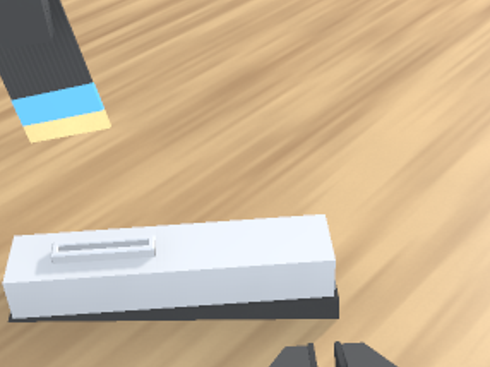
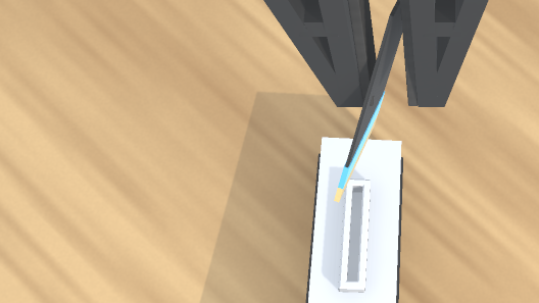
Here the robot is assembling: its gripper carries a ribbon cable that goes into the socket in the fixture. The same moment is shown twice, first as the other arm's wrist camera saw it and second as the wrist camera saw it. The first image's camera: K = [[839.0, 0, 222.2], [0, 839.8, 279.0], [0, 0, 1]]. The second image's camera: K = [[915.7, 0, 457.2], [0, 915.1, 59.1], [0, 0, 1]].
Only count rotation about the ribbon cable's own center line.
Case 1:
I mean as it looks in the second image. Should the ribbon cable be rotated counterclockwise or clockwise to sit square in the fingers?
Counterclockwise
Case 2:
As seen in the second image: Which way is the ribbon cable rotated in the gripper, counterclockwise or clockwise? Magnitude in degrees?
Clockwise, 15°
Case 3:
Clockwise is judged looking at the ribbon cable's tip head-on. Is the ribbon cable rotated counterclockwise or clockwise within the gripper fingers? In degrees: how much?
Counterclockwise, 15°
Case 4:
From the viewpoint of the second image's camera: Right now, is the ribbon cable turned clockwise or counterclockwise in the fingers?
Clockwise
